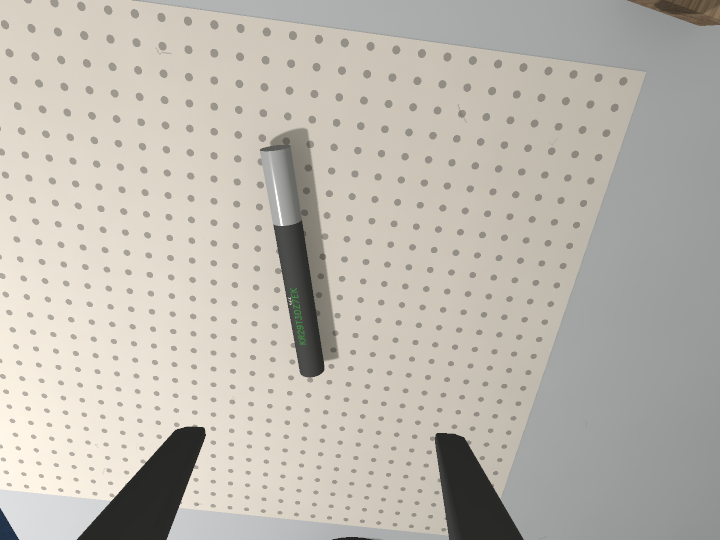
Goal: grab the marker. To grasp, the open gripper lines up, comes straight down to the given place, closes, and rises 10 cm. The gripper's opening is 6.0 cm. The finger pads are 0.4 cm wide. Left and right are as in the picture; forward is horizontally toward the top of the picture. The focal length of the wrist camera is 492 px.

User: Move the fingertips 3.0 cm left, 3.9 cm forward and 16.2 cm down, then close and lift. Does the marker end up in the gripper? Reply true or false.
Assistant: true

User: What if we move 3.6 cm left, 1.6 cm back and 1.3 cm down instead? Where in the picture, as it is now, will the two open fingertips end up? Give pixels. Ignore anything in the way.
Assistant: (105, 442) and (305, 448)

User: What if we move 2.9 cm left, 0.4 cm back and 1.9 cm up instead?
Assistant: (57, 504) and (316, 511)

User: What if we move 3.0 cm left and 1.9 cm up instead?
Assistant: (50, 490) and (314, 497)

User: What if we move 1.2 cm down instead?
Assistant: (218, 400) and (429, 406)
